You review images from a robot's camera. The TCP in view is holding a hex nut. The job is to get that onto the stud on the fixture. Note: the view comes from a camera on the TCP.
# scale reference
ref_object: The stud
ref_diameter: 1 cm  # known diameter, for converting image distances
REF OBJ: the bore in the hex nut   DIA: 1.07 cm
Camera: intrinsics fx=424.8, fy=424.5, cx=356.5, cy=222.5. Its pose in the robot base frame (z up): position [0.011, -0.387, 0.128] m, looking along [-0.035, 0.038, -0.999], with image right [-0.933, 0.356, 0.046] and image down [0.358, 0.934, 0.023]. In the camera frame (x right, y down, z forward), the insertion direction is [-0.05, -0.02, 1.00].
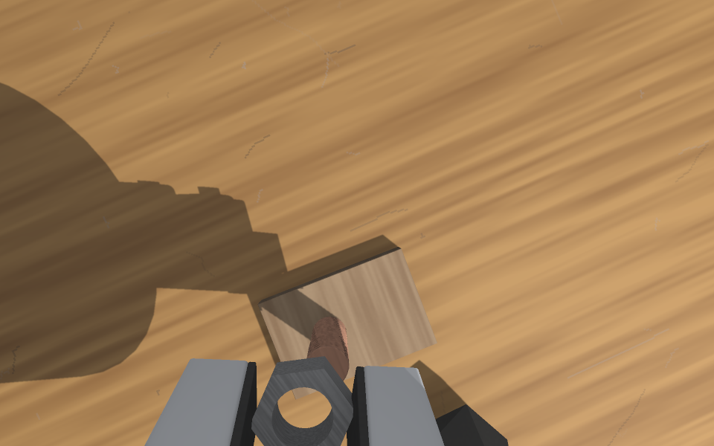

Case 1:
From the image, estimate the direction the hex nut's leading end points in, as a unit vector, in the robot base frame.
[0.04, 0.05, -1.00]

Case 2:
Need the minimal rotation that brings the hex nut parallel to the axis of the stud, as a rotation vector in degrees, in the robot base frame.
[-3, 2, 0]

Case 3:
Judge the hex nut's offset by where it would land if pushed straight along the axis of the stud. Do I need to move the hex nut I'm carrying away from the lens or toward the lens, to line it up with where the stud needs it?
I need to move it toward the lens.

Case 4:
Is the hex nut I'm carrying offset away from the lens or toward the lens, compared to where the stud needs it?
It's offset away from the lens.

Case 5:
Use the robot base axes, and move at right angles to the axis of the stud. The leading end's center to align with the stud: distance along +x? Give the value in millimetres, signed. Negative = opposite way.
-4.3

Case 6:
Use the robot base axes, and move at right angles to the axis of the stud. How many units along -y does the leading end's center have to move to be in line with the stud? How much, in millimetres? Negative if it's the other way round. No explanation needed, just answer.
0.3

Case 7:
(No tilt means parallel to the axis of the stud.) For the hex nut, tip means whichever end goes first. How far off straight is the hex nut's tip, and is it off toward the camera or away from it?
4°, away from the camera

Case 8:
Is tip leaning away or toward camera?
away
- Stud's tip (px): [327, 367]
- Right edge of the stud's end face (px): [348, 369]
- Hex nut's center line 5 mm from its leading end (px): [303, 410]
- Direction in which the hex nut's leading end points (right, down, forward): [-0.06, 0.04, 1.00]
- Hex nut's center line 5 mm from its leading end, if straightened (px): [303, 412]
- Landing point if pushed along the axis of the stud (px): [309, 376]
